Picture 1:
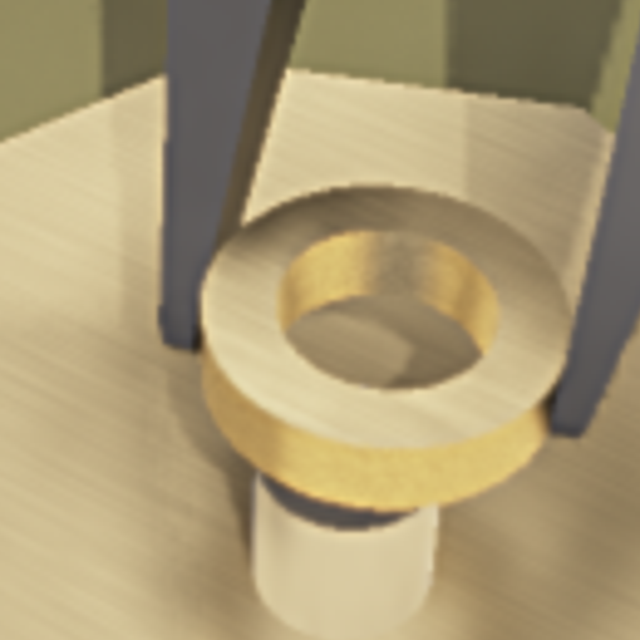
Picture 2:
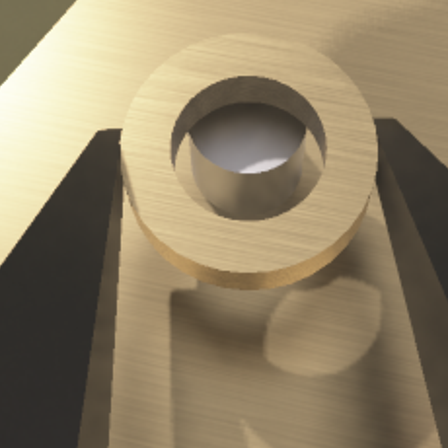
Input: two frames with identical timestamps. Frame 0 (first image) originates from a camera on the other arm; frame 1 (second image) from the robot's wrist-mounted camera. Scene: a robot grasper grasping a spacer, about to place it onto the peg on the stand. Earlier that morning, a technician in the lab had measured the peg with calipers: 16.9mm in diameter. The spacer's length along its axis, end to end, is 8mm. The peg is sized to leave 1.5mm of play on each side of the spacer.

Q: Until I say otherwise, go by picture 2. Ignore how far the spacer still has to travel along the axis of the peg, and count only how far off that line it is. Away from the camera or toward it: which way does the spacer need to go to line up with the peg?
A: away
